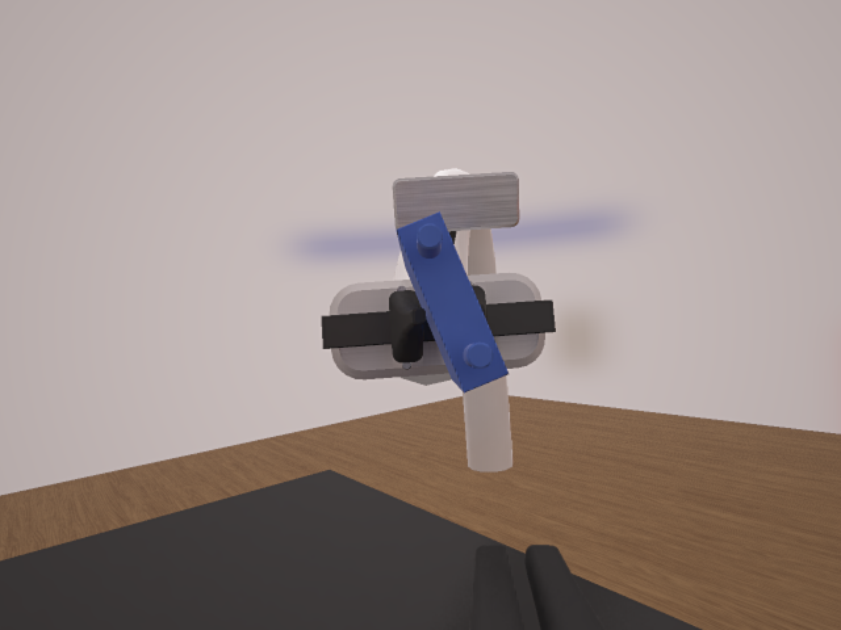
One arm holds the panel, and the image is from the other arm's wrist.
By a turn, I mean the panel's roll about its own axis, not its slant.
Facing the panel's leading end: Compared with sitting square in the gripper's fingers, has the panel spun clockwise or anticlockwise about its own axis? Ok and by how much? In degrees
anticlockwise, 18.3 deg
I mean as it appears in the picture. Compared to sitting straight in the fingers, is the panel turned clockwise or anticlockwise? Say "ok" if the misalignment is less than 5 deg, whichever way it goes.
anticlockwise
